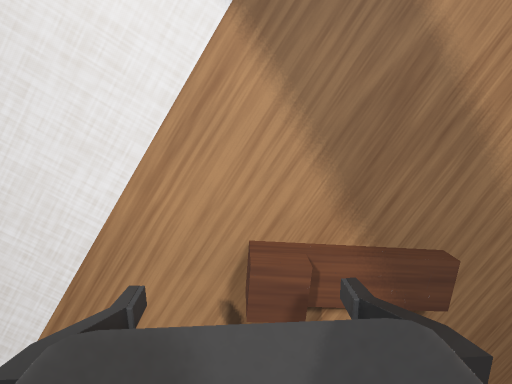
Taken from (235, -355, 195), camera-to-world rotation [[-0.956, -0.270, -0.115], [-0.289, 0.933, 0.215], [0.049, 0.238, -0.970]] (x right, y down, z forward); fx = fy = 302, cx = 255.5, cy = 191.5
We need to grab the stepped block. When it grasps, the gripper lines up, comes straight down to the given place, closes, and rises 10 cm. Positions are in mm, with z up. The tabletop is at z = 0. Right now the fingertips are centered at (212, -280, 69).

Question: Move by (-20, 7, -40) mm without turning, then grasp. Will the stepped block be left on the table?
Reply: No
